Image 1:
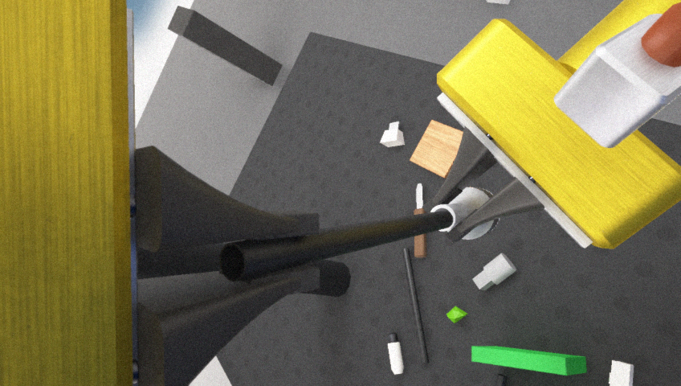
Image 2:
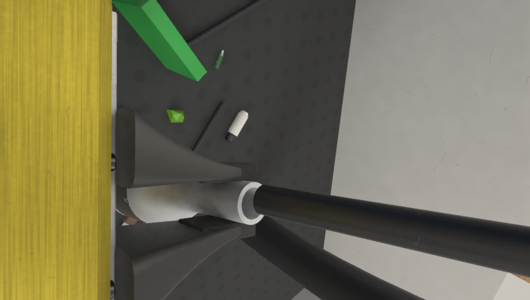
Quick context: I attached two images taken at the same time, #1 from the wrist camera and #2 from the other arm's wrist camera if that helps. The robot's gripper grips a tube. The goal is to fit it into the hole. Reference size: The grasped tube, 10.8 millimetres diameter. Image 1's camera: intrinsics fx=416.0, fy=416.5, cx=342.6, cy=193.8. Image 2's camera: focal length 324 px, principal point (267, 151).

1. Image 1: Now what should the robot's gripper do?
Tilt the tube's back end 5° nearer to the camera, pivoting on its leading end. Shift the tube 1.1 mm toward the top of the picture and 3.4 mm further from the camera. Then guide it straight in.
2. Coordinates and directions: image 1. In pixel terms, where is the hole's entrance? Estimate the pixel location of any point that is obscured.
(442, 217)
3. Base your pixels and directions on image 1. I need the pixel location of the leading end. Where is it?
(444, 219)
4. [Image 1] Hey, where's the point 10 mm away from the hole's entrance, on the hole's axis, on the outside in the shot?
(437, 218)
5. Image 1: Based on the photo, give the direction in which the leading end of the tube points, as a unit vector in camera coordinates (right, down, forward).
[0.56, -0.02, 0.83]
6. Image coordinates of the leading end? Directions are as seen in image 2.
(262, 199)
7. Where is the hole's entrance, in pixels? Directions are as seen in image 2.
(253, 203)
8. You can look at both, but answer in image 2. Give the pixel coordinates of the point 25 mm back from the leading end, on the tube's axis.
(324, 211)
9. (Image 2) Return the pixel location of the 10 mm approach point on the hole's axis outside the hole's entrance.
(272, 206)
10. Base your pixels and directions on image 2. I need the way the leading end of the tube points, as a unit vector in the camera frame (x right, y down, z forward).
[-0.78, -0.06, 0.62]
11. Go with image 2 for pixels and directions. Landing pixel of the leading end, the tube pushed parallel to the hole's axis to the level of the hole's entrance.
(249, 197)
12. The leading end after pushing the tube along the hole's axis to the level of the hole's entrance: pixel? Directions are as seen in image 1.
(447, 218)
